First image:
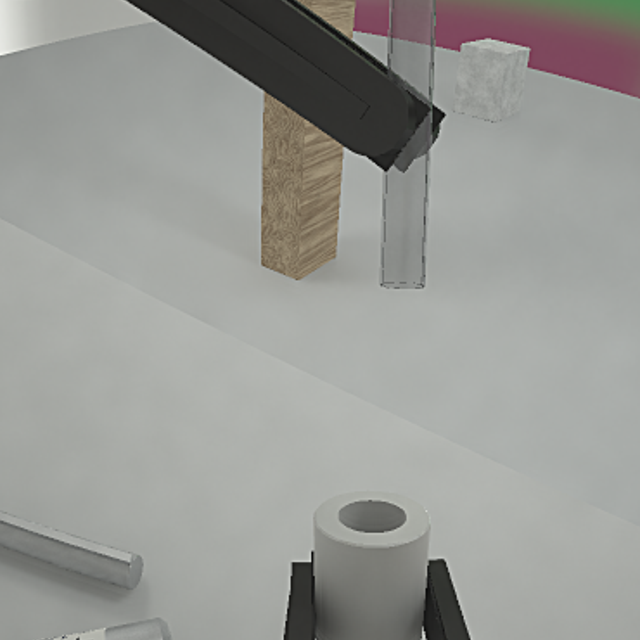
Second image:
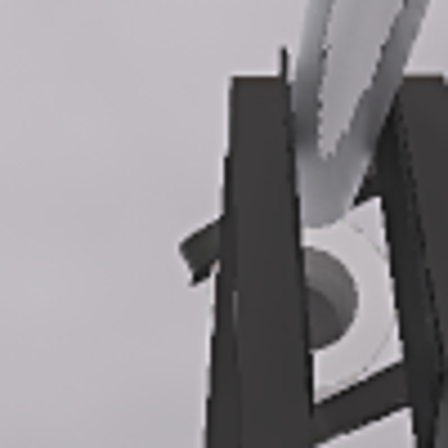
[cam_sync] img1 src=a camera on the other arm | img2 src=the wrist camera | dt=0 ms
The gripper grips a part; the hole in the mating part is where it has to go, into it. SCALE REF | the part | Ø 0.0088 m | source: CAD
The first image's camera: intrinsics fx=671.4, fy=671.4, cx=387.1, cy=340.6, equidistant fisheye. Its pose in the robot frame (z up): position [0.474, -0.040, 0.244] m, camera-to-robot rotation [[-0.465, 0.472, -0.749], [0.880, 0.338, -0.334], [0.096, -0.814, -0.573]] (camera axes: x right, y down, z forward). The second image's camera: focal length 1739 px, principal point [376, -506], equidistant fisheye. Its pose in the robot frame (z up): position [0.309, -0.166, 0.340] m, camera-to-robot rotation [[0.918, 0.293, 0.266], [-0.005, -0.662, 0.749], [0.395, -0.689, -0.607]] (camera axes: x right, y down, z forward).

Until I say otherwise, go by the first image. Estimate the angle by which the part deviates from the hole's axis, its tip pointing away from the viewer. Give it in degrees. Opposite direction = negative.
0

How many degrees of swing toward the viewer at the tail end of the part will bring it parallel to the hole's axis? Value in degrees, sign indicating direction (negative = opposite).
0

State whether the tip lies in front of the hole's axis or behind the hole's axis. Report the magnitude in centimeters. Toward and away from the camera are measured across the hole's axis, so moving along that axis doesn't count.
0.02 cm in front

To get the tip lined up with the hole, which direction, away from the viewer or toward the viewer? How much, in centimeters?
0.02 cm away

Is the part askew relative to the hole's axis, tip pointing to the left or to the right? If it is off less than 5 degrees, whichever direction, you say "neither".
neither
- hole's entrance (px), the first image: [372, 515]
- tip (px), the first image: [402, 285]
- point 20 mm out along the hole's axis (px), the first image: [374, 429]
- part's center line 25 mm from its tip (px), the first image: [407, 154]
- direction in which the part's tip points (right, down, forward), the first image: [-0.04, 0.97, 0.24]
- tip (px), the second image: [314, 189]
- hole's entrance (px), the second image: [302, 299]
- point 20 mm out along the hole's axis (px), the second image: [311, 273]
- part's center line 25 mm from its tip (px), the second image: [330, 130]
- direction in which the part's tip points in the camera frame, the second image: [-0.09, 0.58, 0.81]
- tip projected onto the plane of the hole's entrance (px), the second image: [291, 270]
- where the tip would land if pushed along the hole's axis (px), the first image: [392, 517]

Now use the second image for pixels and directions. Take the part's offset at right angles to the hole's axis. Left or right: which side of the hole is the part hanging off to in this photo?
left
